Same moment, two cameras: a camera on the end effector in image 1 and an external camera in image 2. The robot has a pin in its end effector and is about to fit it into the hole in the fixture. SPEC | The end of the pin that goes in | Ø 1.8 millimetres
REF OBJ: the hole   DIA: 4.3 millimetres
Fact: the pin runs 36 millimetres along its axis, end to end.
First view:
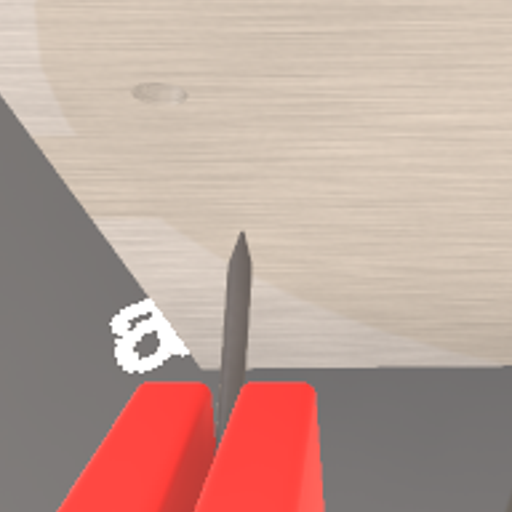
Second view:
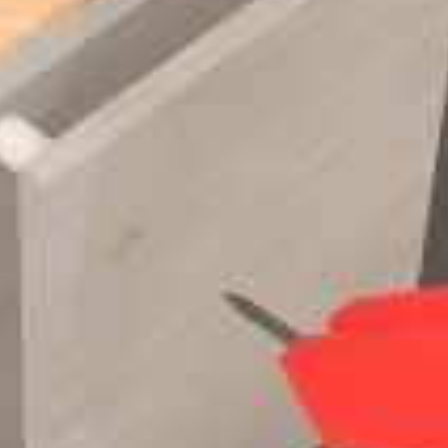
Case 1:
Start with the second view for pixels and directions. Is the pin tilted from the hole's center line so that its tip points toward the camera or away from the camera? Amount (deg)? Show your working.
If it were straight, the pin would be seen about 65° from end-on
It's seen about 64° from end-on
Its back end leans 65 - 64 = 1° toward the camera, so its tip points away from the camera
So: Away, 1 deg

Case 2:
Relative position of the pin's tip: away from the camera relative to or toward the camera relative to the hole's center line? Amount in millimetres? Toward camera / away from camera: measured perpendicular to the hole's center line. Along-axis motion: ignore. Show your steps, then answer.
The second view: tip at [223, 292], hole at [126, 245]
The first view: tip at [242, 231], hole at [159, 94]
Let g be the gap along the axis, d the offset away from the second view's camera, and s the offset downward in the second view
s ≈ -2.3 mm
In the second view it looks 11.6 mm out along the axis: 0.89 g + 0.46 d = 11.6
In the first view it looks 7.2 mm across the axis (right is positive): 0.74 d - 0.67 s = 7.2
Solving: g = 9.1 mm, d = 7.6 mm
So: Away, 7.6 mm
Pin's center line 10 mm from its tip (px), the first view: [233, 358]
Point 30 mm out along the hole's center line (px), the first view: [113, 495]
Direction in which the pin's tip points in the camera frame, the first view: [-0.03, -0.86, 0.51]
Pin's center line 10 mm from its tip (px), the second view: [291, 338]
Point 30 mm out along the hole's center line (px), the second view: [328, 399]
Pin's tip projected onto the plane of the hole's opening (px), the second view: [164, 248]
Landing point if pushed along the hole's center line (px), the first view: [252, 120]

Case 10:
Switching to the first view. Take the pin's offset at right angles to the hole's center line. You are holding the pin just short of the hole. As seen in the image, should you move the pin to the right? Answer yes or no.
No

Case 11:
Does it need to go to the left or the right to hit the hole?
left
